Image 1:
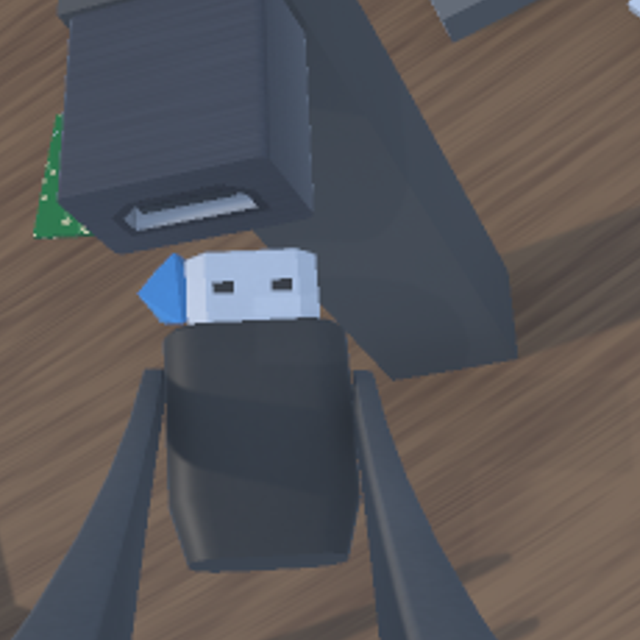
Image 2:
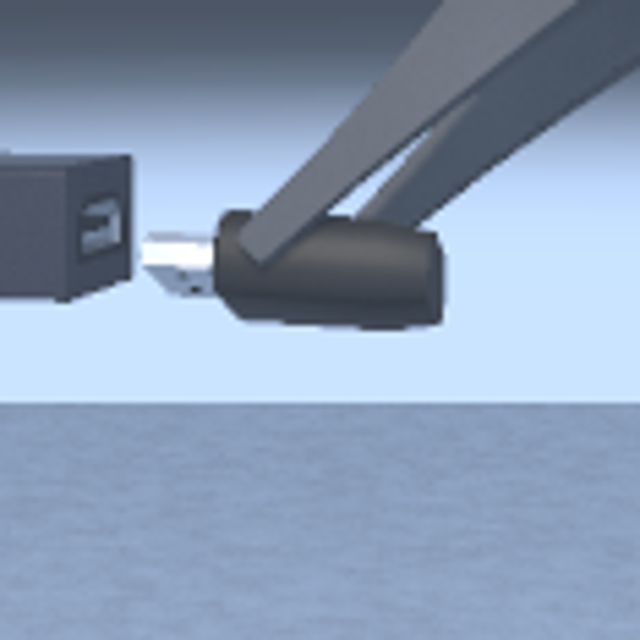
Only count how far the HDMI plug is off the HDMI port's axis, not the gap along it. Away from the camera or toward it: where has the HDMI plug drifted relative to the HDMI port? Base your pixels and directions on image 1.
Away from it
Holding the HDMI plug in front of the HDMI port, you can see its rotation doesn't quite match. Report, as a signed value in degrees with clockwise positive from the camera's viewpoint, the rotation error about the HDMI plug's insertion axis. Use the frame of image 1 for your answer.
+22 degrees
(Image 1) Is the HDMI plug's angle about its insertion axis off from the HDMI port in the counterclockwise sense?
No.
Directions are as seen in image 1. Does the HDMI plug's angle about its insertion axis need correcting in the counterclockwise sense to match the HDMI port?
Yes.
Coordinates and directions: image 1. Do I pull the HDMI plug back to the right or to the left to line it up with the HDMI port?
left
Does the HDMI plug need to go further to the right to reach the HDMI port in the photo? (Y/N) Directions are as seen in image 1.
N
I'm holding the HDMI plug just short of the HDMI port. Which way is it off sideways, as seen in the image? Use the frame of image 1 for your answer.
Right.
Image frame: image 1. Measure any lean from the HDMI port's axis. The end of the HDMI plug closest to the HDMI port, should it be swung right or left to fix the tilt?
It should be swung right.
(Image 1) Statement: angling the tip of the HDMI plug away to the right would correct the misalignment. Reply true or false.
true
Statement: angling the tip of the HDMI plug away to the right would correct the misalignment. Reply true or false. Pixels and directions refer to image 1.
true
